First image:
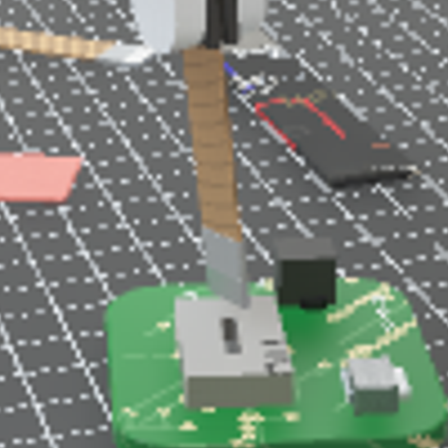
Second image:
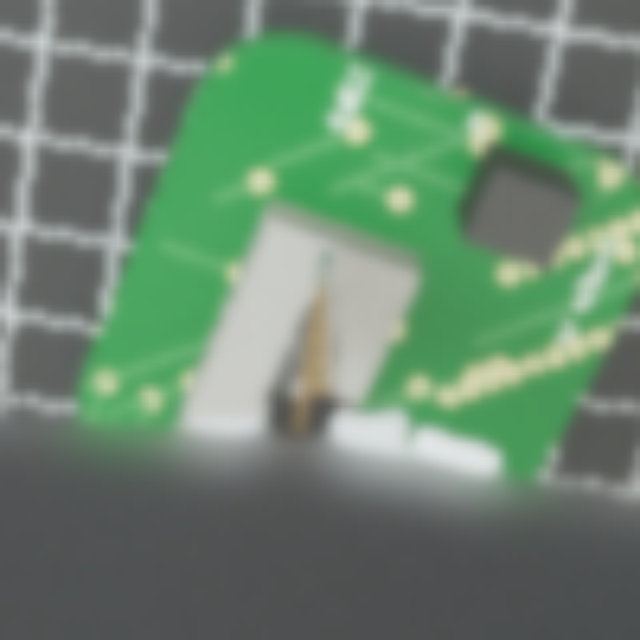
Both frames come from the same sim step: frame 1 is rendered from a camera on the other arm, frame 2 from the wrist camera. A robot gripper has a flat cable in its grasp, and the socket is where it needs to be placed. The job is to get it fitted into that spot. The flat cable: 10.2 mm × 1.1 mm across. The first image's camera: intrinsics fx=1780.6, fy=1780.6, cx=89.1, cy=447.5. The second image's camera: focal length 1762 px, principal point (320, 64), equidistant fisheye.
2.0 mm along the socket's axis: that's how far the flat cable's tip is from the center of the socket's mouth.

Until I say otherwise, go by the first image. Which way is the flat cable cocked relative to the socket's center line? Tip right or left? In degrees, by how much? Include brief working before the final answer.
Tip at (229, 298)
30 mm back along its center line: (206, 94)
If it were straight, that would be at (230, 99)
The difference has a component of 24.3 px left
At about 7.38 px/mm, that's 24.3 / 7.38 = 3.3 mm
Its tail end leans asin(3.3 / 30) = 6° that way, so its tip points right
Answer: 6° right

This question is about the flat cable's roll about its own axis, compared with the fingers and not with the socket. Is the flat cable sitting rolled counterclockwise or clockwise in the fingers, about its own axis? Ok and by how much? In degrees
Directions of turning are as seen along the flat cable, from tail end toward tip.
0°

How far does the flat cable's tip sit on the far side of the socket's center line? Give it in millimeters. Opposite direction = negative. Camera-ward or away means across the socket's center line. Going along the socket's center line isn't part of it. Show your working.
The first image: tip at (229, 298), socket at (231, 334)
The second image: tip at (329, 303), socket at (296, 357)
Let g be the gap along the axis, d the offset away from the first image's camera, and s the offset to the right in the first image
s ≈ -0.3 mm
In the first image it looks 5.1 mm out along the axis: 0.88 g + 0.47 d = 5.1
In the second image it looks -4.8 mm out along the axis: 0.45 g - 0.79 d + 0.41 s = -4.8
Solving: g = 2.0 mm, d = 7.1 mm
Answer: 7.1

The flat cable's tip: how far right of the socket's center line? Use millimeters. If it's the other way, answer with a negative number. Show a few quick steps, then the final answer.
Tip at (229, 298), socket at (231, 334)
Gap along the axis ≈ 2.0 mm
Pushed straight in, it lands at (229, 311)
Its miss has a component of 2.4 px left
Scale that way ≈ 7.03 px/mm
Offset = 2.4 / 7.03 = 0.3 mm
Answer: -0.3

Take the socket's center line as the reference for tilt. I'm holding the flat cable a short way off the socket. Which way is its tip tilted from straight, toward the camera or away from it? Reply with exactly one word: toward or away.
toward

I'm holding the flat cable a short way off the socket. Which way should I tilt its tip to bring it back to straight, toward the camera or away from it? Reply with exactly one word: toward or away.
away

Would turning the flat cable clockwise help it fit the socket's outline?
Yes.

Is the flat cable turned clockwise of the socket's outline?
No.
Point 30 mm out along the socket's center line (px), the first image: (233, 133)
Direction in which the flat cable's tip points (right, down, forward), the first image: [0.14, 0.89, 0.43]
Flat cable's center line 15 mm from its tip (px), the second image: (321, 358)
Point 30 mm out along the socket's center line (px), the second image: (295, 531)
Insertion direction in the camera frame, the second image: [-0.01, -0.30, 0.95]
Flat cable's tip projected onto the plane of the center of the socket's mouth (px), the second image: (328, 294)

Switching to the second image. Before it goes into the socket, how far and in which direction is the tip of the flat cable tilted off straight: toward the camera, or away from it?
8° away from the camera

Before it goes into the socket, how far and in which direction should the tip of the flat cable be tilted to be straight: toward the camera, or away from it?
8° toward the camera
